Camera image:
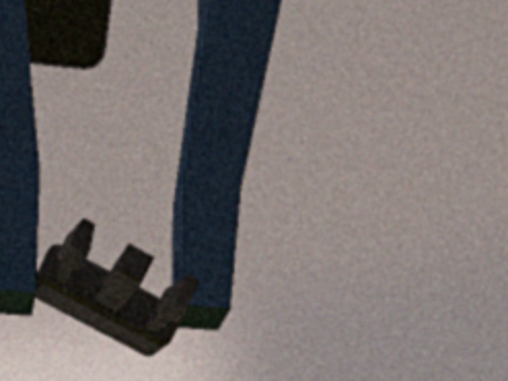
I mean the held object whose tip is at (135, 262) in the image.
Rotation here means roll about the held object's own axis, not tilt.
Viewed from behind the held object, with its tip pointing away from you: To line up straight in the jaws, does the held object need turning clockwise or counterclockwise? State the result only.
Clockwise
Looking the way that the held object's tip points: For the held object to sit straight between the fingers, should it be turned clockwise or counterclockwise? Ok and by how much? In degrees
Clockwise, 23°
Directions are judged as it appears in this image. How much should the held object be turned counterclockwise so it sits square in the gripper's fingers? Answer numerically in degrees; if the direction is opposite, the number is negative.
23
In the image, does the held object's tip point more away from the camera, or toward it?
Toward
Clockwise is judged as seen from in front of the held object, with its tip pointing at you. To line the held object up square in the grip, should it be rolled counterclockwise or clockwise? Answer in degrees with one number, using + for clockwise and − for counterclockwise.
-23
